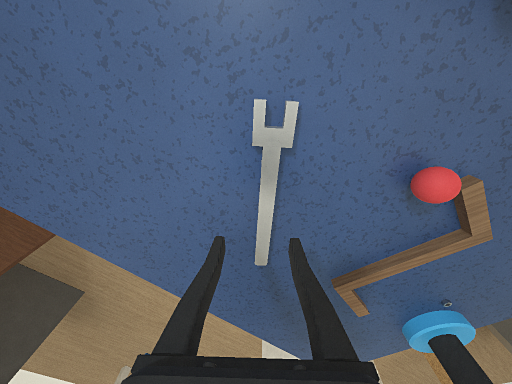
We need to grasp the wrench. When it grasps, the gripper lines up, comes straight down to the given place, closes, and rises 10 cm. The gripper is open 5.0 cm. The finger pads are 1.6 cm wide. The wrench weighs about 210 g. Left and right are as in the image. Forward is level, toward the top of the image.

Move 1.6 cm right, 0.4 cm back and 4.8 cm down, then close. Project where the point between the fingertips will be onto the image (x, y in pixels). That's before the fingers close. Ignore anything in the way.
(273, 212)

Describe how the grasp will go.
It's held firmly, and lifts cleanly.

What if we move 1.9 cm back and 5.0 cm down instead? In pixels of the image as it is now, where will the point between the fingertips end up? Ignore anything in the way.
(257, 223)

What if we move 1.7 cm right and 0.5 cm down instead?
(278, 240)

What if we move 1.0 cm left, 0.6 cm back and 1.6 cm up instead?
(242, 267)

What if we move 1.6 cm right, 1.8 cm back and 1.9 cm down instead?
(275, 243)

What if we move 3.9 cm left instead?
(208, 244)
